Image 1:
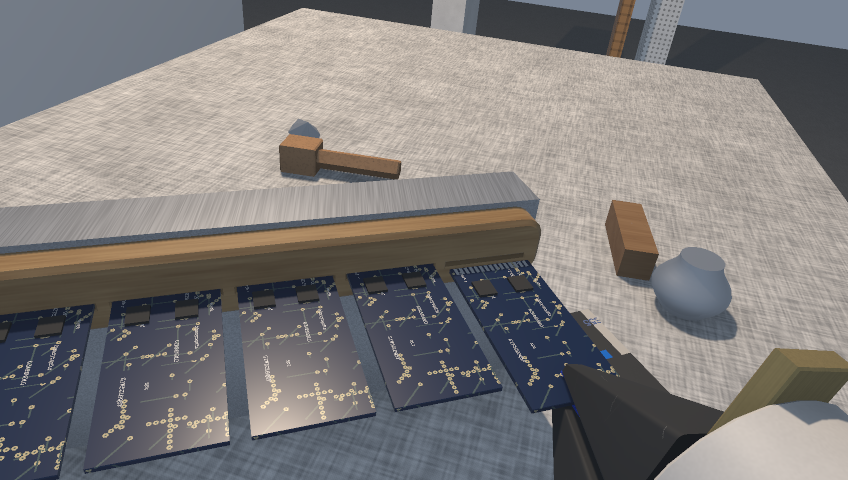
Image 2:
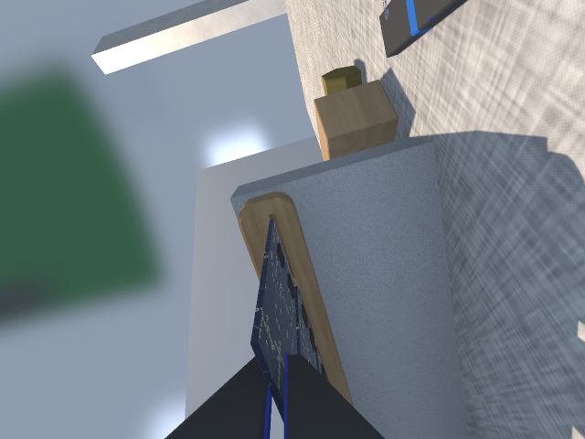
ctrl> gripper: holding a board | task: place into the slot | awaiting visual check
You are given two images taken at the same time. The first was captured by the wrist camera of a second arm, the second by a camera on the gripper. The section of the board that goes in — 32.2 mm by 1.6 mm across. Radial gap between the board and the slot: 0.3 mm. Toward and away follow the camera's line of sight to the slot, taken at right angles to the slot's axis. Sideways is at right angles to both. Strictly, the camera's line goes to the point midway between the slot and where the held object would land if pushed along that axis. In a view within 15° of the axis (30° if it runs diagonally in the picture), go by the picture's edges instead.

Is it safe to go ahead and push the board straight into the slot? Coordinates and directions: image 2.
Yes. It's lined up and straight, so slide it straight in.
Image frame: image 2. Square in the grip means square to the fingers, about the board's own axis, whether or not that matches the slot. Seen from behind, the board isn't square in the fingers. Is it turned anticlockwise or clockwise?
anticlockwise
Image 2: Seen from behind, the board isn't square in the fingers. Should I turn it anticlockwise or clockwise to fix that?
clockwise
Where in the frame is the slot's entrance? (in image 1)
[485, 260]
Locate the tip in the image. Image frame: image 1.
[489, 265]
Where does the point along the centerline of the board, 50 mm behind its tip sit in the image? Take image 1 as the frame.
[553, 358]
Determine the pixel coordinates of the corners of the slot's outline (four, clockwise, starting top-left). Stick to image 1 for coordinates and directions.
[446, 262], [524, 253], [523, 258], [445, 267]
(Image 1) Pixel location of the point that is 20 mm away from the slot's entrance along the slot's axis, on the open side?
[508, 292]
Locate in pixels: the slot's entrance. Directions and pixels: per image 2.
[282, 248]
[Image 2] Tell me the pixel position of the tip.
[282, 252]
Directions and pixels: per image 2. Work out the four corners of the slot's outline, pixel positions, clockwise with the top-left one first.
[269, 215], [274, 214], [294, 278], [290, 279]
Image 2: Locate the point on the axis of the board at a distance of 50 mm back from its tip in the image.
[279, 339]
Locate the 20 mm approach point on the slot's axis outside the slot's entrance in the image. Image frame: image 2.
[281, 271]
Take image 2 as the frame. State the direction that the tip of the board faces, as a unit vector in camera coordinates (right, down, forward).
[0.00, -0.33, 0.94]
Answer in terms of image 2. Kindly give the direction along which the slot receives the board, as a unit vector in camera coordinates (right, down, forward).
[0.00, -0.33, 0.94]
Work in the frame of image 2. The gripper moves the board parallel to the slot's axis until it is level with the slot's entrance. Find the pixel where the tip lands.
[282, 248]
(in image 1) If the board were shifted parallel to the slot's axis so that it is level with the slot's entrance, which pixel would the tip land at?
[485, 260]
